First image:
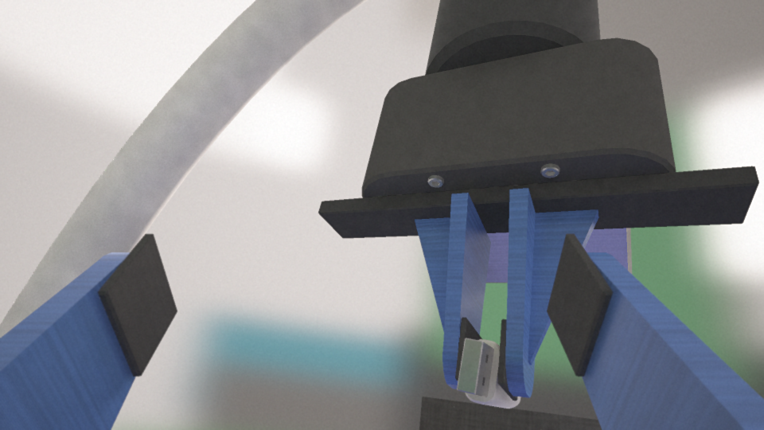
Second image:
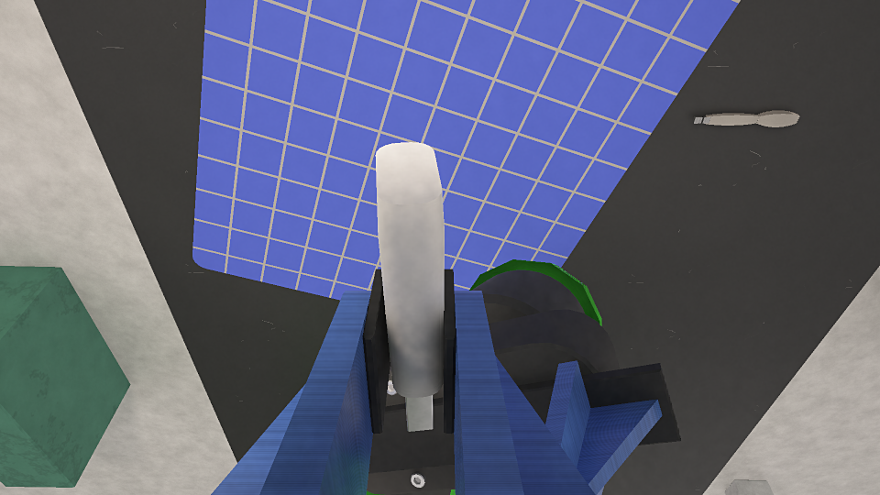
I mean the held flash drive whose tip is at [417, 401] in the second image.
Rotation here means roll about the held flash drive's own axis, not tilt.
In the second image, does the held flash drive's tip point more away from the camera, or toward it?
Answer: away
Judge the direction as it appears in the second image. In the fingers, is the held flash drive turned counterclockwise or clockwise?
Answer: counterclockwise
